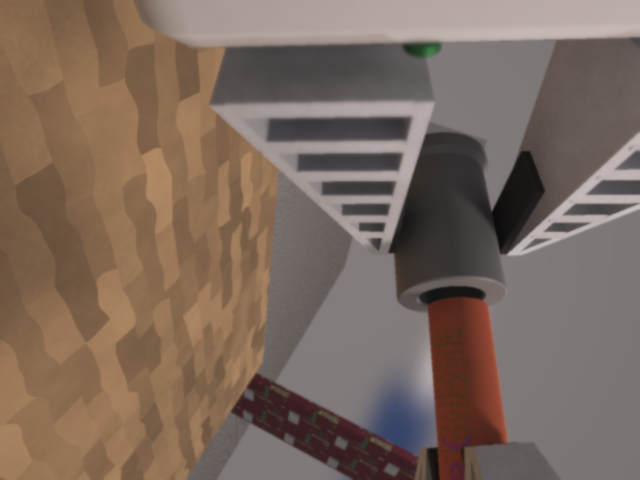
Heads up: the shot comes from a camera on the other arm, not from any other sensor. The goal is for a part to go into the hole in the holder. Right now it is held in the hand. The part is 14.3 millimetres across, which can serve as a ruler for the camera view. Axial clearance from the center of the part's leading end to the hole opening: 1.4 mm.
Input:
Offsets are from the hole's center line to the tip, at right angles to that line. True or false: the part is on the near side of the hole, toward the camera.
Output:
False
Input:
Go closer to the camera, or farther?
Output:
Closer.
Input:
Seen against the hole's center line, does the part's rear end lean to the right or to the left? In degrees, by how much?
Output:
1 degree left
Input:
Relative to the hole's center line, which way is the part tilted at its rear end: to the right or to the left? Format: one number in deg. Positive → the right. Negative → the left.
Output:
-1
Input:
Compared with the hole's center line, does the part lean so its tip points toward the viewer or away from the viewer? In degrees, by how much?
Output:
1 degree away
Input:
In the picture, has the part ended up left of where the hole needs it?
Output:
No
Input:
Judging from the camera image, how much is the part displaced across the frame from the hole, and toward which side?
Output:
1.3 mm toward the right
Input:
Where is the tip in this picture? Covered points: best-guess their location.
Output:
(457, 306)
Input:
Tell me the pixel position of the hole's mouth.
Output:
(450, 298)
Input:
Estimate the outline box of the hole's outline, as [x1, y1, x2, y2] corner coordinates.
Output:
[418, 286, 483, 308]
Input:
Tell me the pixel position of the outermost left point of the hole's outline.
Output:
(418, 300)
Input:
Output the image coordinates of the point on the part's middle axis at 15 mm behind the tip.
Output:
(463, 367)
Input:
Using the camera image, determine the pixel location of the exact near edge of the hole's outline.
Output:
(448, 287)
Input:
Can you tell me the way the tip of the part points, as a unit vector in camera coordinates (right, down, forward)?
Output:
[0.06, -0.88, 0.47]
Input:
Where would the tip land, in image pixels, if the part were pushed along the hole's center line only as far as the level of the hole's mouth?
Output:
(456, 300)
